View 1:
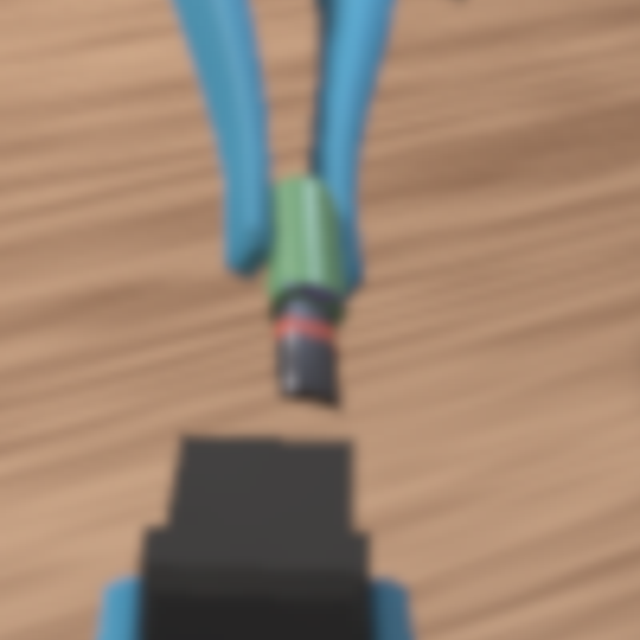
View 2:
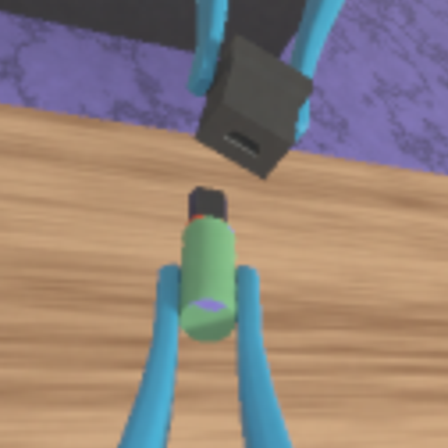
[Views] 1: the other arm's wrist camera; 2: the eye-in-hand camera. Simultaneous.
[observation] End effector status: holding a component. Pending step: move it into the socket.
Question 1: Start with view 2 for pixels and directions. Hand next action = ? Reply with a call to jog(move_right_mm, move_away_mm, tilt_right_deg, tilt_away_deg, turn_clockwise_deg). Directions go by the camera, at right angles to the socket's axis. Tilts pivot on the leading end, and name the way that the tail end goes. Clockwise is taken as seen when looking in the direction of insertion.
jog(4.0, 0.7, -8, 10, 18)

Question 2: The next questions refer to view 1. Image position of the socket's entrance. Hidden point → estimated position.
(267, 487)

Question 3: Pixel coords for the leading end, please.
(312, 398)

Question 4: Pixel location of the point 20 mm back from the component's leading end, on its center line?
(305, 278)

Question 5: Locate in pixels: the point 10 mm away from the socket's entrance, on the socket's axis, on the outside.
(272, 430)

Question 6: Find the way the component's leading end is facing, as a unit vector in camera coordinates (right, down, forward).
[0.02, 0.51, -0.86]

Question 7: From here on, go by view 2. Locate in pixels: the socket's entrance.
(243, 142)

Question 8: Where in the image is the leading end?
(209, 192)

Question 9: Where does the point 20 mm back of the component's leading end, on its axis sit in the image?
(208, 260)

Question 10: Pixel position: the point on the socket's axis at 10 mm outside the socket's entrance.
(235, 174)

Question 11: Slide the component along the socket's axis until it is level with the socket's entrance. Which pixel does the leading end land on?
(224, 134)

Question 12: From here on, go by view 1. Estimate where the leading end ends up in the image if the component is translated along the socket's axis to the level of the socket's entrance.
(308, 494)
